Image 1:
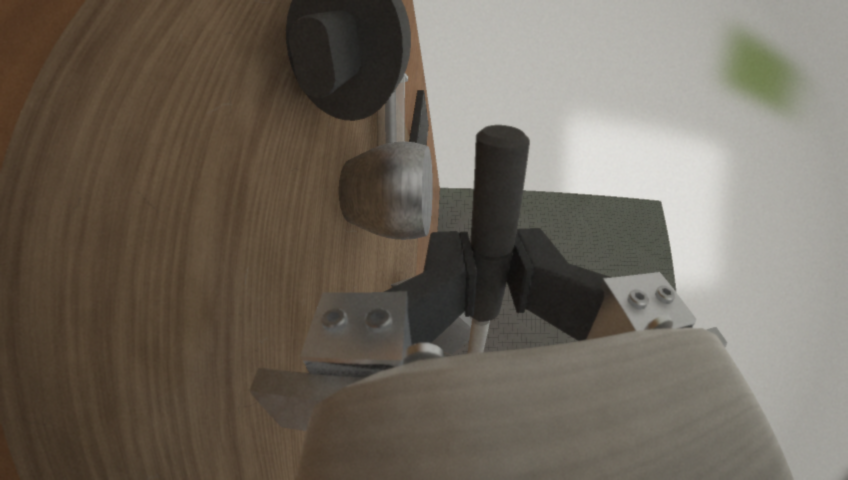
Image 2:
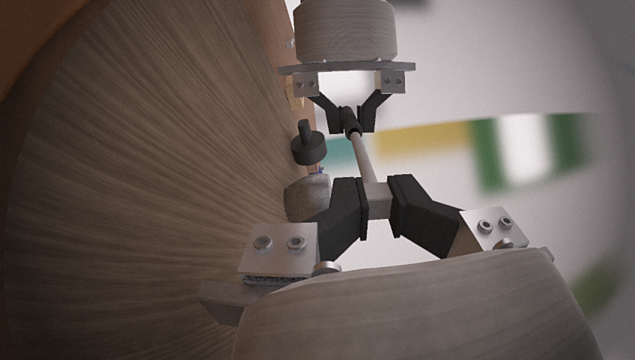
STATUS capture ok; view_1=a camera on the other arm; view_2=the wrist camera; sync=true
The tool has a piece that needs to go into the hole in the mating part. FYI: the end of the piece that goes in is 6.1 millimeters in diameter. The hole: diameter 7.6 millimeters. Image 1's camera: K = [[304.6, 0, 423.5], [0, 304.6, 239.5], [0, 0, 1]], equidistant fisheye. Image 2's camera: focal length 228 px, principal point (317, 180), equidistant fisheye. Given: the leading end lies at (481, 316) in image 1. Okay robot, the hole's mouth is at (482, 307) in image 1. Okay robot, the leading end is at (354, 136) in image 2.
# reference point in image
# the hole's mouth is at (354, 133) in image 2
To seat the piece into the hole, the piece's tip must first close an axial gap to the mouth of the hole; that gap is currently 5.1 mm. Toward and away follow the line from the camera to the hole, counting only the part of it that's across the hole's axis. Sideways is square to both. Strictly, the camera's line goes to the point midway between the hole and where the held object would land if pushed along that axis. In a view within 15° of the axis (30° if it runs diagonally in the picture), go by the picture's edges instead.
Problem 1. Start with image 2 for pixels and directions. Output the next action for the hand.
It's lined up and straight, so guide it straight in.
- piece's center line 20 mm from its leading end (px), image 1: (476, 346)
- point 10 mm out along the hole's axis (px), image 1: (480, 324)
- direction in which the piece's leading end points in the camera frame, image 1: [-0.05, -0.76, -0.64]
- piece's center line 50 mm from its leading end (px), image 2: (368, 176)
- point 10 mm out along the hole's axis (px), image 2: (355, 138)
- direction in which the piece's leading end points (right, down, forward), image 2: [0.03, -0.52, 0.86]
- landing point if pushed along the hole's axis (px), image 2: (354, 133)
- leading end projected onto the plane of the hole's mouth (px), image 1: (482, 307)
